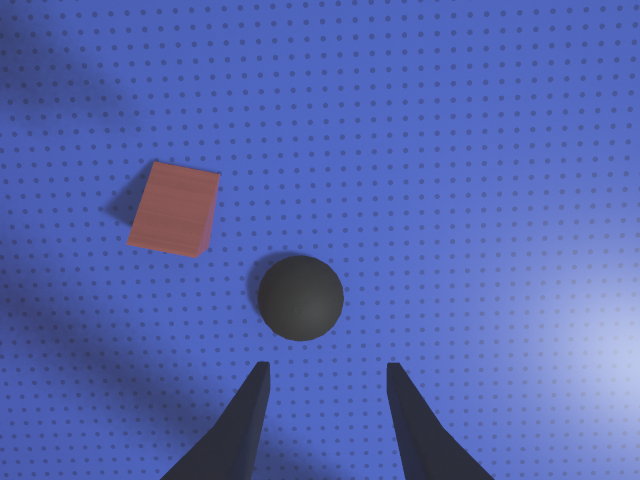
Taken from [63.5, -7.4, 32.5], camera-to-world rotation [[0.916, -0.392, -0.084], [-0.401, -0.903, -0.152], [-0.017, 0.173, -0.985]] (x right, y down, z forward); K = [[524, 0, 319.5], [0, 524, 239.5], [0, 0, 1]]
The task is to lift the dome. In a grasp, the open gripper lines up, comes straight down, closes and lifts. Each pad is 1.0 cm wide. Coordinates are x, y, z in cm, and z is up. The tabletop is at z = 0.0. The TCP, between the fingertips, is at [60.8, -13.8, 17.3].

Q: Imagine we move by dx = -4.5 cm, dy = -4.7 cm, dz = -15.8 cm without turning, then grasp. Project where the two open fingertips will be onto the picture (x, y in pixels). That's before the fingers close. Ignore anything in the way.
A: [263, 359] and [320, 359]

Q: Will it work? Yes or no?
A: No

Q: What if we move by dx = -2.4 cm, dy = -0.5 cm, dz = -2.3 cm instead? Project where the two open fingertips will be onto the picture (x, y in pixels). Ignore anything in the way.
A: [223, 385] and [323, 386]

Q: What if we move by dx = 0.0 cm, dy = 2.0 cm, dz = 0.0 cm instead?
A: [242, 318] and [361, 319]

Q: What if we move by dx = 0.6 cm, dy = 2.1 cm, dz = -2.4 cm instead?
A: [267, 288] and [371, 288]

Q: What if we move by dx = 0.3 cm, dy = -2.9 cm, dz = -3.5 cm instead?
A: [319, 397] and [413, 398]
